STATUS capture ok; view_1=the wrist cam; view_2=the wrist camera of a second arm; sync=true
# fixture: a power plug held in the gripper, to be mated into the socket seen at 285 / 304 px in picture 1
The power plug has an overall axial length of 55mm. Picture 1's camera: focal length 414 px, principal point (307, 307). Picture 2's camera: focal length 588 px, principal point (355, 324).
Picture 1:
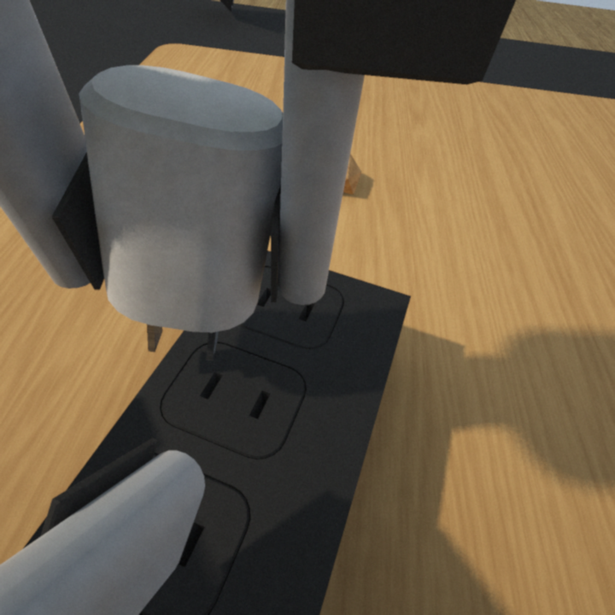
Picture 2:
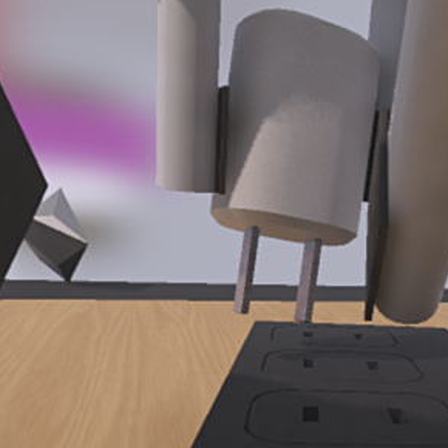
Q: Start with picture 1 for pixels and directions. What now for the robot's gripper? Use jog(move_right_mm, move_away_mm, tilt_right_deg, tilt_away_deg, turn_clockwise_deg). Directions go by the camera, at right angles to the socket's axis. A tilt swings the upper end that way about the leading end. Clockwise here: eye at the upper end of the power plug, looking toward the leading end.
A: jog(26.2, 17.6, -9, -5, 19)
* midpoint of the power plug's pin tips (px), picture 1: (183, 346)
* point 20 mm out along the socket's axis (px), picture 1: (288, 251)
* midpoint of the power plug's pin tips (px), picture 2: (272, 318)
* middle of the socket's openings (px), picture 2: (333, 335)
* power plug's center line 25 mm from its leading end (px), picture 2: (289, 192)
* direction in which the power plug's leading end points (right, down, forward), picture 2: [-0.14, 0.99, 0.00]
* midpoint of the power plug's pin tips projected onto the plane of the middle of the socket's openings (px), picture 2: (270, 359)
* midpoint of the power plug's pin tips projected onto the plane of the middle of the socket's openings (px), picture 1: (188, 366)
